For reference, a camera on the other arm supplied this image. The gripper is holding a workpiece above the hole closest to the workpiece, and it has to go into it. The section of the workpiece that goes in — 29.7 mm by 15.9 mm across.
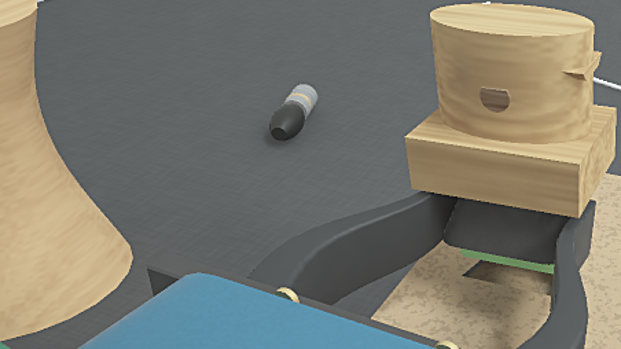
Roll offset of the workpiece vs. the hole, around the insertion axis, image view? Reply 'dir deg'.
cw 3
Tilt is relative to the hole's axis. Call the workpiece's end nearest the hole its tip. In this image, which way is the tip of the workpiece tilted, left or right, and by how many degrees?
Right, 4 degrees
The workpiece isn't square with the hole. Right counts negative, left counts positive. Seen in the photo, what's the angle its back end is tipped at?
4°
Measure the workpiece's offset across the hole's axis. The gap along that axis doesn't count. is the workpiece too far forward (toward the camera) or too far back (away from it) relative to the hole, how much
too far forward, 7 mm
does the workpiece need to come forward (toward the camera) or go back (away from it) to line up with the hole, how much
back, 7 mm
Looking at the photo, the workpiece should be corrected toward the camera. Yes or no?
No
